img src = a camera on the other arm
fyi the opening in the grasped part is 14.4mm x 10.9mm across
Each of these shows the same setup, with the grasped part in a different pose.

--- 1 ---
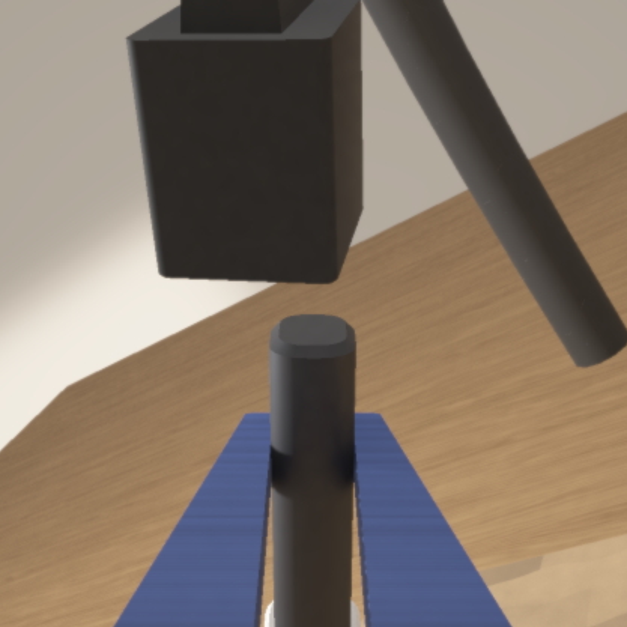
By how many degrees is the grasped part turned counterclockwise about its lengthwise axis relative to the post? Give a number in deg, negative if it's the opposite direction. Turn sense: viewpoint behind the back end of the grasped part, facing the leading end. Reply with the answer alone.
-9.7
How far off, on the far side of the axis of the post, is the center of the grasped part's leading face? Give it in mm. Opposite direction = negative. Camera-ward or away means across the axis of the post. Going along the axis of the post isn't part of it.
-0.2
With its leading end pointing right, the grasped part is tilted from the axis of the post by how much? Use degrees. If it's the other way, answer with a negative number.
2.5
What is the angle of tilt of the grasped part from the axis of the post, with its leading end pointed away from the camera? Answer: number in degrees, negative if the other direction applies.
8.9
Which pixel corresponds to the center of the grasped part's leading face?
(267, 240)
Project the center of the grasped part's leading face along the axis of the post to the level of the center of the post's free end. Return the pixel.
(269, 329)
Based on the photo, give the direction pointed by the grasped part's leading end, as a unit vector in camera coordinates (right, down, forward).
[0.04, 0.84, 0.53]

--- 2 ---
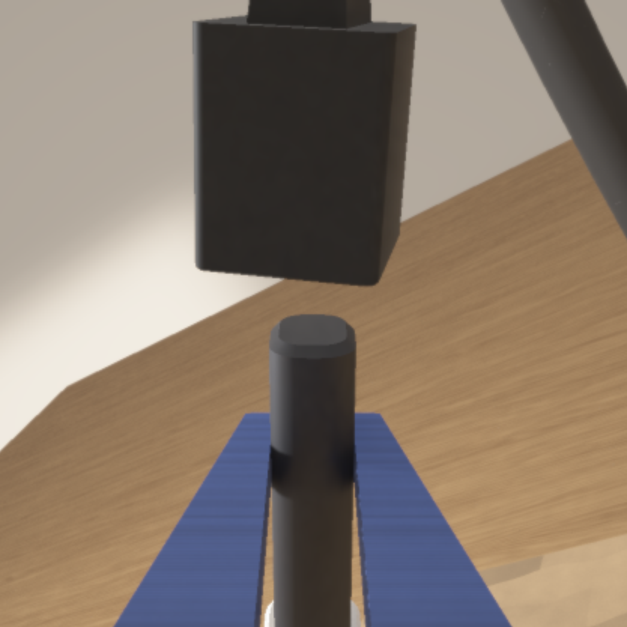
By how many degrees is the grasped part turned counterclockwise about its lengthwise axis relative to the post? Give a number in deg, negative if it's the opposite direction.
-10.3
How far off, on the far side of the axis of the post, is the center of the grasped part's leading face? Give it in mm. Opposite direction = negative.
-1.6
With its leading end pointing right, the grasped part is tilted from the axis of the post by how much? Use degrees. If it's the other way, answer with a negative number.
-2.4
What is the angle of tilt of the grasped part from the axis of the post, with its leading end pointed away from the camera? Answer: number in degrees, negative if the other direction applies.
1.3
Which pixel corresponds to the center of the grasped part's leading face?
(304, 251)
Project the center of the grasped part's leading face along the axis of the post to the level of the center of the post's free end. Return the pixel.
(304, 333)
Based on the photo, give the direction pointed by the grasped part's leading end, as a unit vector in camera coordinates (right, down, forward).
[-0.04, 0.91, 0.42]

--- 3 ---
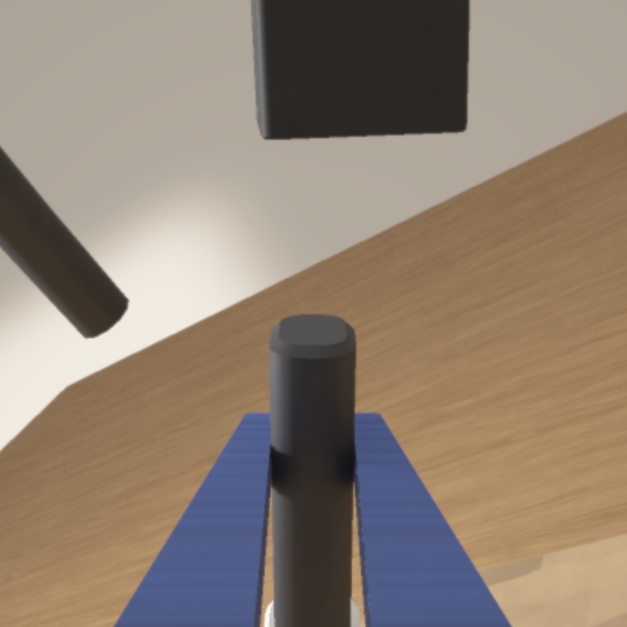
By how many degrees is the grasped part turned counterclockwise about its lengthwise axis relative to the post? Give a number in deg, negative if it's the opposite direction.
4.9
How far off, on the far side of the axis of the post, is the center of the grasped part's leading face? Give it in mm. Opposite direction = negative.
-5.1
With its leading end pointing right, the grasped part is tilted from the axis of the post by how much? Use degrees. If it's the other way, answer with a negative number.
1.9
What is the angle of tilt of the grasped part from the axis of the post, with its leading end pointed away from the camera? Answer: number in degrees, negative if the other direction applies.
-2.8
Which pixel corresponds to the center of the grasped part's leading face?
(352, 127)
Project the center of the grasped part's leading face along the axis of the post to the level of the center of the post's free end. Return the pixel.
(348, 343)
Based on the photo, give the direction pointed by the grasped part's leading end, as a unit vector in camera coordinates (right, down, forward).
[0.03, 0.94, 0.35]

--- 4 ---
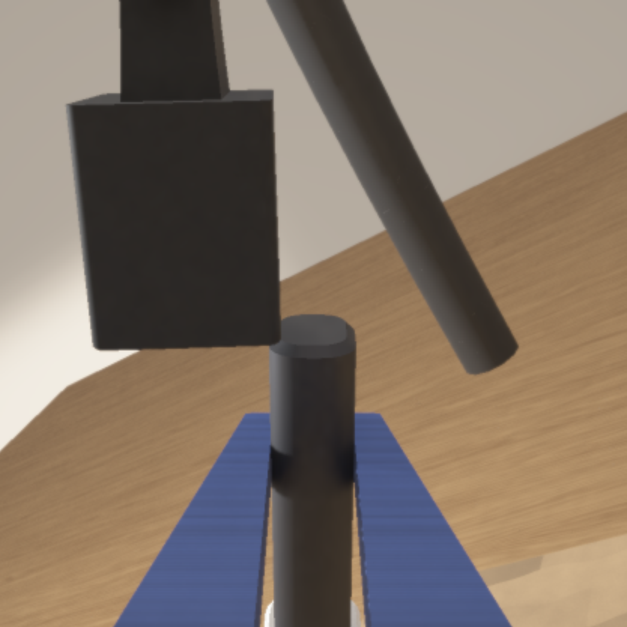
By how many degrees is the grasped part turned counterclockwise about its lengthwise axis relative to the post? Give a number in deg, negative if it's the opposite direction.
2.5
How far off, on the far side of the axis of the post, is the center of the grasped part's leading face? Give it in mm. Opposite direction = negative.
-3.7
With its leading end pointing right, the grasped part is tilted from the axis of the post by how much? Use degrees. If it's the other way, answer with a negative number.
1.2
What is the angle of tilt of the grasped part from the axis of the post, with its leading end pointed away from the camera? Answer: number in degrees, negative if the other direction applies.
-2.3
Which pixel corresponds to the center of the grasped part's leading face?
(195, 318)
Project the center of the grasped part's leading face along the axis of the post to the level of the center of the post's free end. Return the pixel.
(196, 341)
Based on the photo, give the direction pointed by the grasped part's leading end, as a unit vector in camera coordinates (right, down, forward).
[0.02, 0.93, 0.36]

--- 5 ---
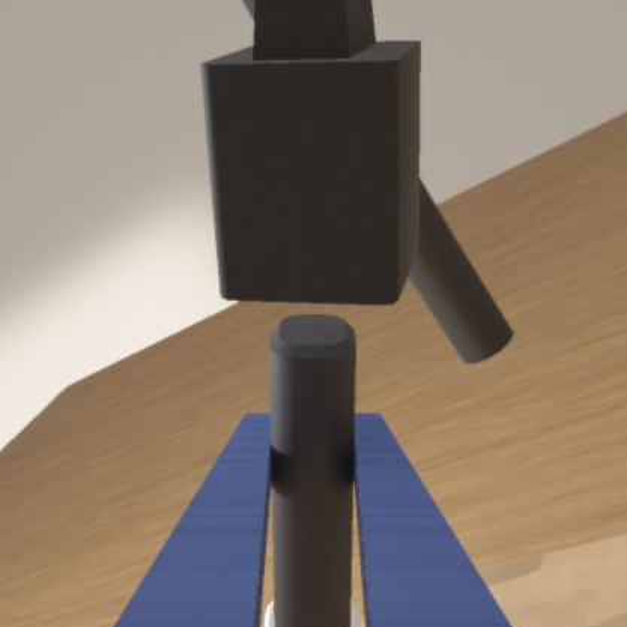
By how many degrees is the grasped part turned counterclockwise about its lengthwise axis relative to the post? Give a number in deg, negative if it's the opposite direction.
-11.3
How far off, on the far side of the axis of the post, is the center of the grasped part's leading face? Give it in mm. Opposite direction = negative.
0.0
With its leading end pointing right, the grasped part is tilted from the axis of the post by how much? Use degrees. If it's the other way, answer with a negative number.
2.3
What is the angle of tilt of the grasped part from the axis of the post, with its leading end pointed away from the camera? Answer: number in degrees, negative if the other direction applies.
2.0
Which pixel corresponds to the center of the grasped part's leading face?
(326, 271)
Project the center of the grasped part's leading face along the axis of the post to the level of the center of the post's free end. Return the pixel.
(325, 329)
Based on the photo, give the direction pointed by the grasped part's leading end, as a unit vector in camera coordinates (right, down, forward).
[0.04, 0.90, 0.43]

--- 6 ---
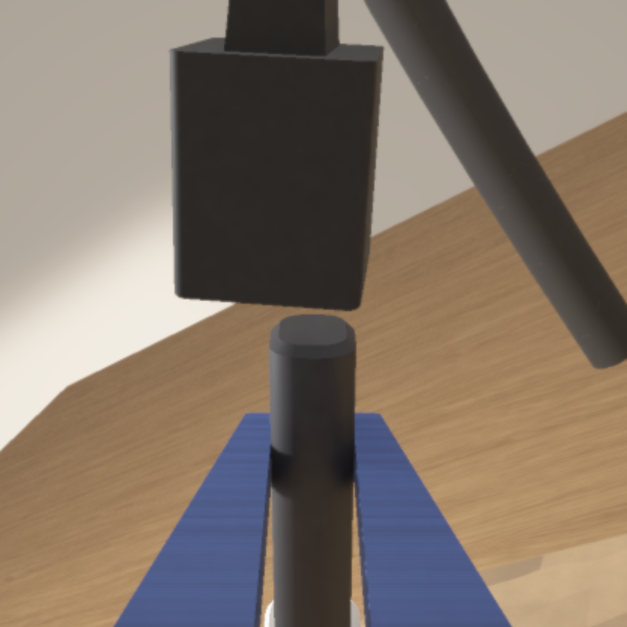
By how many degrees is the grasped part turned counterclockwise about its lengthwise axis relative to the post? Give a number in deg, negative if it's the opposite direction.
-5.3
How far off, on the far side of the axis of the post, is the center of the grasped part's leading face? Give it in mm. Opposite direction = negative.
-2.7
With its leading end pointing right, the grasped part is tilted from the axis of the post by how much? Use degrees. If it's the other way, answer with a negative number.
-2.4
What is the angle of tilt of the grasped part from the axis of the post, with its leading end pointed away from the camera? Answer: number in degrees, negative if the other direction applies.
1.3
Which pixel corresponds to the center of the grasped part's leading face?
(279, 274)
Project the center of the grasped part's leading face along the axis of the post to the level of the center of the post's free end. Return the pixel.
(280, 336)
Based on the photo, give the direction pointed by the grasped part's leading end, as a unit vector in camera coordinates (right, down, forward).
[-0.04, 0.91, 0.42]

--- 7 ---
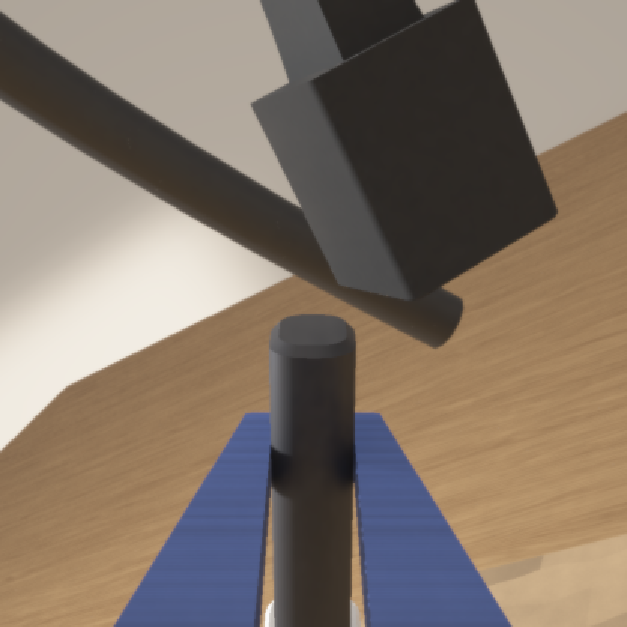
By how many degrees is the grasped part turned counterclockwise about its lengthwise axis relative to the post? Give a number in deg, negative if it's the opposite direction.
21.9
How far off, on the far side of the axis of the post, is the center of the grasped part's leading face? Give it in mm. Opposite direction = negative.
1.1
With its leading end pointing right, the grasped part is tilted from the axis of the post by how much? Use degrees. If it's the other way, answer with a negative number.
26.3
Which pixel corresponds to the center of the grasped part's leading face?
(441, 252)
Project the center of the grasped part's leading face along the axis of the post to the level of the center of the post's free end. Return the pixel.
(437, 328)
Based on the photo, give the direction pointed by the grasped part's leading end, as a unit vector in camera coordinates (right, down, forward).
[0.44, 0.83, 0.33]
